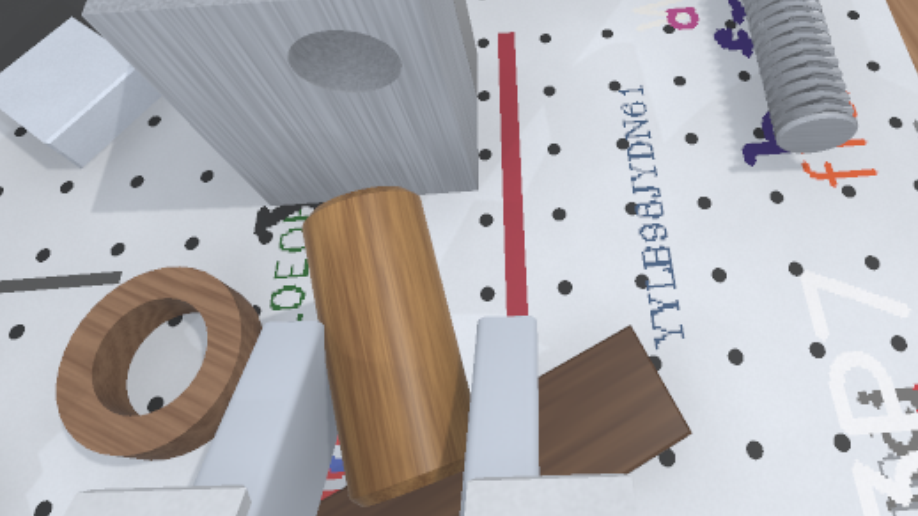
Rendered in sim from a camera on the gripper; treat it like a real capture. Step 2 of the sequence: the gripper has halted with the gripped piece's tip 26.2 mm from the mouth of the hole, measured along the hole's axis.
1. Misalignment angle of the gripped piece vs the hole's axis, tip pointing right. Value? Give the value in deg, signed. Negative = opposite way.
-16
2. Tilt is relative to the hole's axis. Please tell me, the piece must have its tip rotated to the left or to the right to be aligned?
To the right.
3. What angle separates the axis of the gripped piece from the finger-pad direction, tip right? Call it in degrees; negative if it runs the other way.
-17
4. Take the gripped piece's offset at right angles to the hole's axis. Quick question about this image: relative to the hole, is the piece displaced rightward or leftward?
It's displaced rightward.
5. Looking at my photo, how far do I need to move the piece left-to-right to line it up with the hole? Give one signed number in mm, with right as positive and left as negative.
-5.3 mm
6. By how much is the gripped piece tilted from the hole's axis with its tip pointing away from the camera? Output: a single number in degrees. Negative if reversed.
-3
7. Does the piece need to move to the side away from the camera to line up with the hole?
No
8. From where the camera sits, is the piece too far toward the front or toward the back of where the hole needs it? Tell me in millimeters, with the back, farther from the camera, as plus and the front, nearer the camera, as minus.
+5.4 mm
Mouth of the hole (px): (345, 63)
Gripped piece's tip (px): (361, 206)
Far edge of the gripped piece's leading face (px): (358, 222)
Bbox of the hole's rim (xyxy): [287, 30, 401, 92]
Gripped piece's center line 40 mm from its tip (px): (414, 450)
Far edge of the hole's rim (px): (343, 92)
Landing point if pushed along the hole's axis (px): (373, 81)
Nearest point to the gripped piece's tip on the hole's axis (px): (330, 192)
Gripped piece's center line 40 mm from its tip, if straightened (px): (337, 466)
